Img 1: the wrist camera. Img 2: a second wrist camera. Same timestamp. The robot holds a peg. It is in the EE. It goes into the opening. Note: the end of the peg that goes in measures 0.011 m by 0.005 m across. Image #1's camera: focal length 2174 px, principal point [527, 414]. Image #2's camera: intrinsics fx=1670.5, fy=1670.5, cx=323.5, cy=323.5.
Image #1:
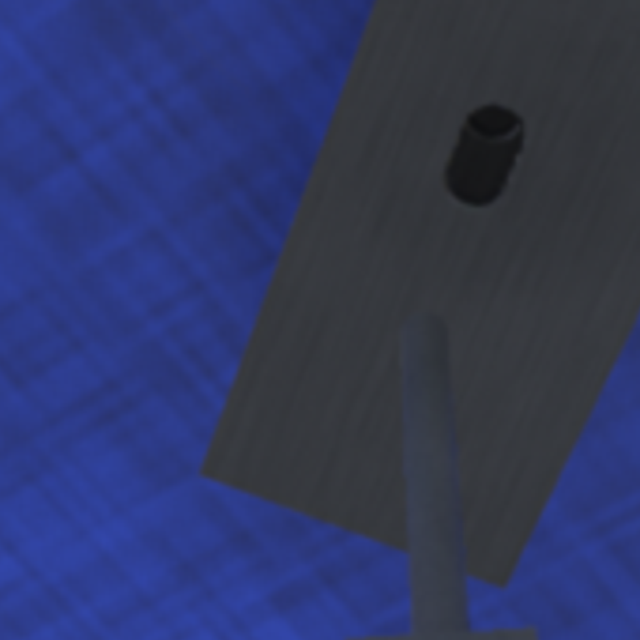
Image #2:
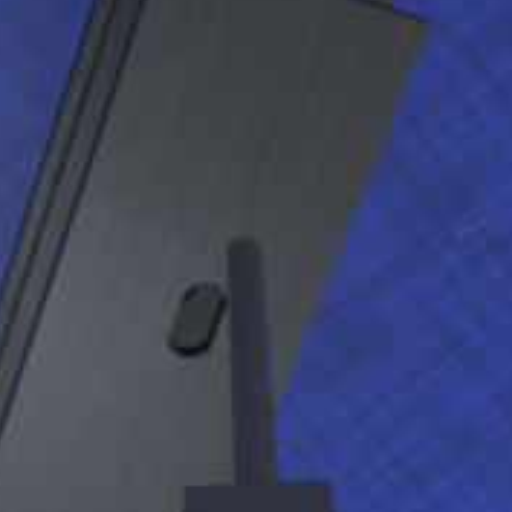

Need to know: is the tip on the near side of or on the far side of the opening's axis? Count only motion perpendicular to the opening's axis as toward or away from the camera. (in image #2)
Near side
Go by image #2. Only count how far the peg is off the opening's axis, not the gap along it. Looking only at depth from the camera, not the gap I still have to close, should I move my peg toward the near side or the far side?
Toward the far side.
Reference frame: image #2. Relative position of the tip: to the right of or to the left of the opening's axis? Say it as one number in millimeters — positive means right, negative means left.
9
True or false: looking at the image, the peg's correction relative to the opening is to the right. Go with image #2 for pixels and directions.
False
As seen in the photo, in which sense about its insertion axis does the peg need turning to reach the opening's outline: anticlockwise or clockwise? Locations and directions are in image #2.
clockwise
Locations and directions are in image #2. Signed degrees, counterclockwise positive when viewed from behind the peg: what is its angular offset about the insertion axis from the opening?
+22.8
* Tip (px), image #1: [425, 358]
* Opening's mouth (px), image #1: [484, 158]
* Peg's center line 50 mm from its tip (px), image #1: [440, 633]
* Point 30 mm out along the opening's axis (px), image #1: [450, 289]
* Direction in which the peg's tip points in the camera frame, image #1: [-0.07, -0.50, 0.86]
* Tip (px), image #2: [245, 272]
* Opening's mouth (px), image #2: [197, 321]
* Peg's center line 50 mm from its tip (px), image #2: [257, 483]
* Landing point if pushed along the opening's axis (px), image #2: [224, 223]
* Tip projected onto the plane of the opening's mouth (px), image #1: [445, 283]
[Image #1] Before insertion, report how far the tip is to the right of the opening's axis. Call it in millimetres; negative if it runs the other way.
-1
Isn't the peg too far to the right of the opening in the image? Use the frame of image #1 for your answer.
No
